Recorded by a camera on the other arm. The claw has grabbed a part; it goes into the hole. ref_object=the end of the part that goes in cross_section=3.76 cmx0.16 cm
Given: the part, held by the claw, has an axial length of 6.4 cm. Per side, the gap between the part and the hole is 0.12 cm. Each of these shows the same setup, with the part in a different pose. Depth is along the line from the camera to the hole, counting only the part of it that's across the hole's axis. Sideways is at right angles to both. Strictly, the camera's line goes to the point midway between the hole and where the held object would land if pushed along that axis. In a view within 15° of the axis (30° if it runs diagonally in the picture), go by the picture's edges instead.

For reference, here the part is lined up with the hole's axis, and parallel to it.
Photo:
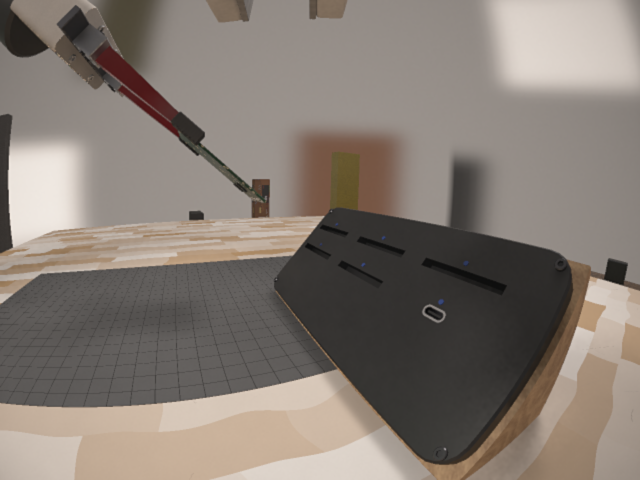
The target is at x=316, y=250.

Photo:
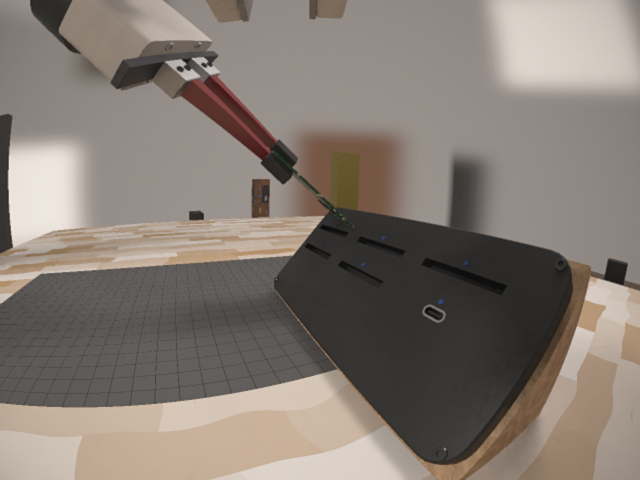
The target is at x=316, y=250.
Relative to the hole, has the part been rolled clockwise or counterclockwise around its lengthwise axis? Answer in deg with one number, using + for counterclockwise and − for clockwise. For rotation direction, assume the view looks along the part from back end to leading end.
-11
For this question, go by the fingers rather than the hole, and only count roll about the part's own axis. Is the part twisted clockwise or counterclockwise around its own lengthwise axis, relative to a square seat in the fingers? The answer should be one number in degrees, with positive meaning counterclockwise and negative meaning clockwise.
25

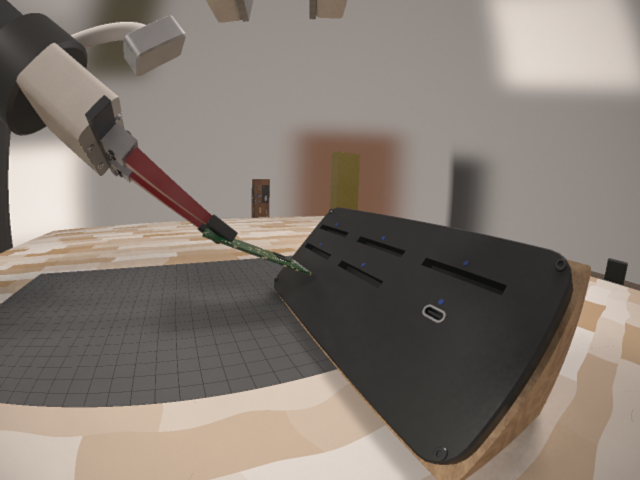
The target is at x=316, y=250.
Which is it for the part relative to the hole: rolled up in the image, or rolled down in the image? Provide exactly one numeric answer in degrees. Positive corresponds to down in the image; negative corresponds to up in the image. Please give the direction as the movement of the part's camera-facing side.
-1
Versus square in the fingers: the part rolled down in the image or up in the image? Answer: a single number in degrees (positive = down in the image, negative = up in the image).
13

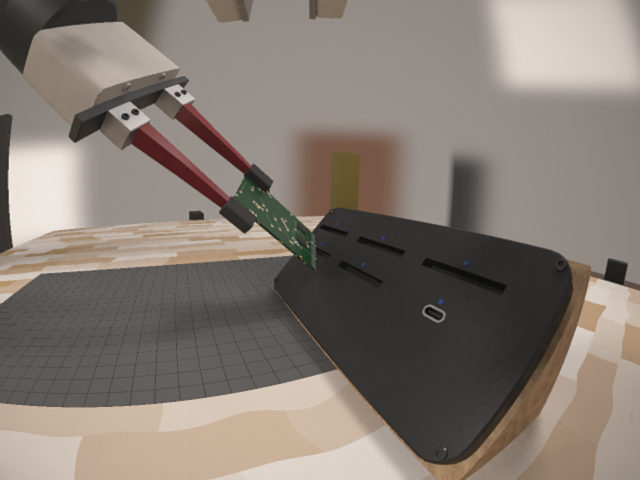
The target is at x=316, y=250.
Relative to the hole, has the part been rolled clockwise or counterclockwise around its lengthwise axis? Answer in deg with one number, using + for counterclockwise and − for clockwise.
-32
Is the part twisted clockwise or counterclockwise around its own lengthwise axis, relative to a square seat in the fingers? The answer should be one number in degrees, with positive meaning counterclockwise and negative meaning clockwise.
6

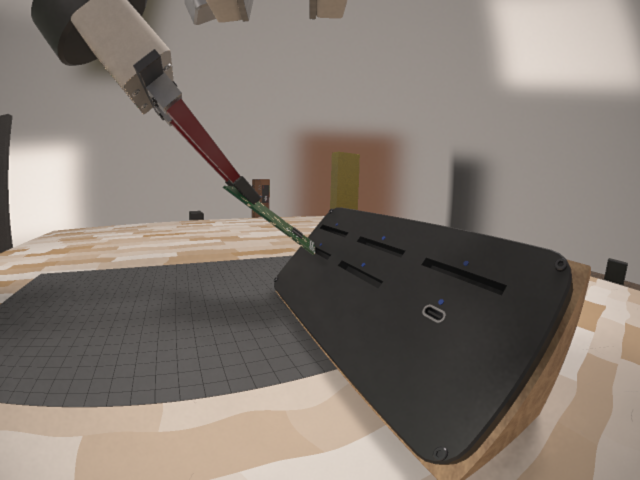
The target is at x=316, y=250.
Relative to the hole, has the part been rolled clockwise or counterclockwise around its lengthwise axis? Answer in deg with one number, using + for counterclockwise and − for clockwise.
-12
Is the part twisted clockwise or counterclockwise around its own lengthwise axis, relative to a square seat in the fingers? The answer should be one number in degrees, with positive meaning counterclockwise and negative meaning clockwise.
-11

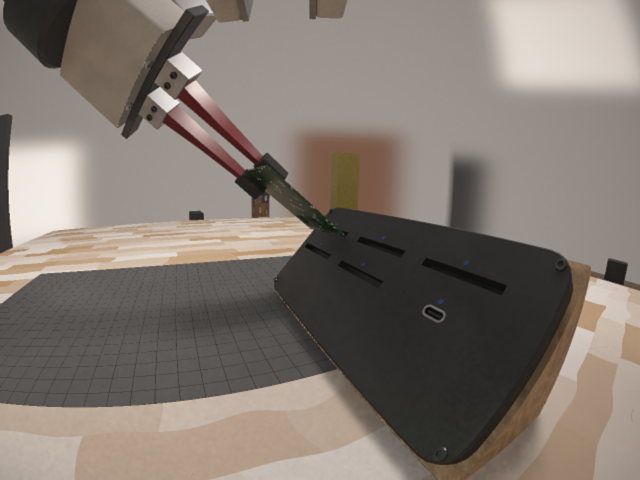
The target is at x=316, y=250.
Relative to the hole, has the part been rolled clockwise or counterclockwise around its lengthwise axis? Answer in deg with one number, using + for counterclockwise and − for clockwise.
7
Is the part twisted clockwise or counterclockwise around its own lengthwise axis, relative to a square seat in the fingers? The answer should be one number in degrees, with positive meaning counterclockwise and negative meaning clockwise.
-29

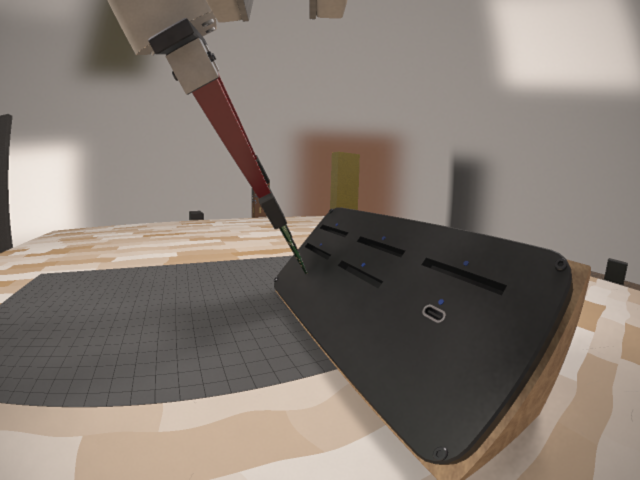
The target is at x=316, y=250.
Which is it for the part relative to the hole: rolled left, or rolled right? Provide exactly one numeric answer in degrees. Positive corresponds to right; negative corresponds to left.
-18
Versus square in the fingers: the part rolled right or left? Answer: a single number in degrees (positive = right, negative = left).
0

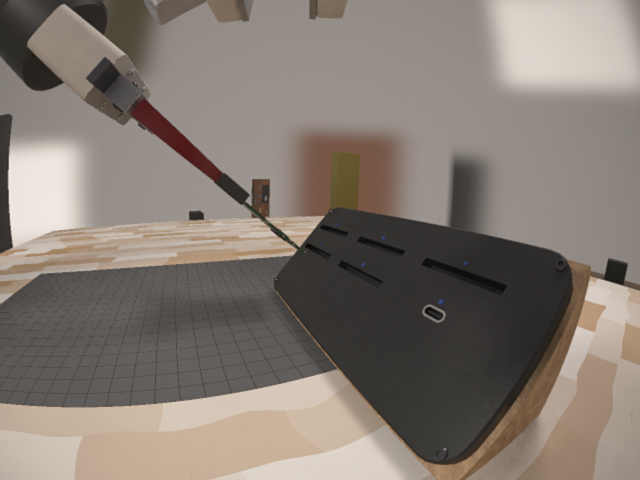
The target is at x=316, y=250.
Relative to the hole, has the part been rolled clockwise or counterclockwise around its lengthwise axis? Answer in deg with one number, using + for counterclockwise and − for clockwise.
-1
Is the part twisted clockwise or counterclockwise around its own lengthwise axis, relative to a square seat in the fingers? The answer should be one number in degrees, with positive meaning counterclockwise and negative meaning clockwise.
1
